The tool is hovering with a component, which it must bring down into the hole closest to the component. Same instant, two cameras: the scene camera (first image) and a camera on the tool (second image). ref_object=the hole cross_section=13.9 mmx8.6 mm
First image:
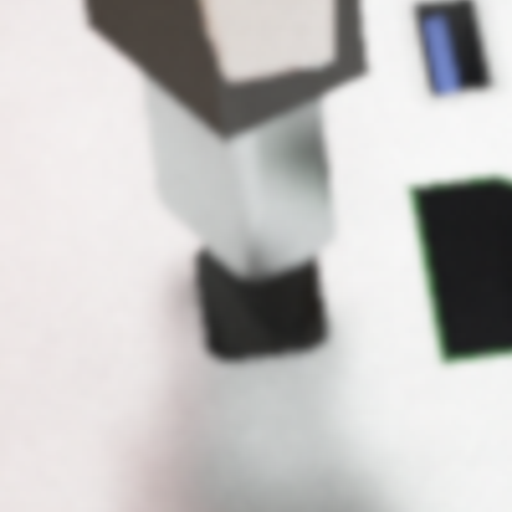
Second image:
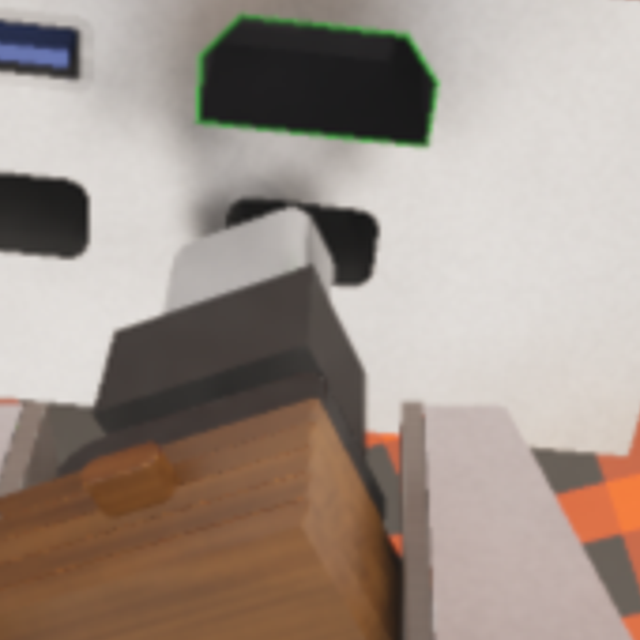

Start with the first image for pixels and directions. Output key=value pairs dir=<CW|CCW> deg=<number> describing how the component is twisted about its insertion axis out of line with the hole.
dir=CCW deg=28
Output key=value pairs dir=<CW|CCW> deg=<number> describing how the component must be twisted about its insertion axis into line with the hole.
dir=CW deg=28
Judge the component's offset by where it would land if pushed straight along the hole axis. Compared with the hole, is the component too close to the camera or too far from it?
Too far
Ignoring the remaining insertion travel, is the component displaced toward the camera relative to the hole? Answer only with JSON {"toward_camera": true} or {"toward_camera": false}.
{"toward_camera": false}
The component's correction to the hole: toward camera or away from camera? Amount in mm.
Toward camera, 4.1 mm.
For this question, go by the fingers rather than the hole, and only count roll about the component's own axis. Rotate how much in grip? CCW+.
-21°
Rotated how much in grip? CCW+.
+21°
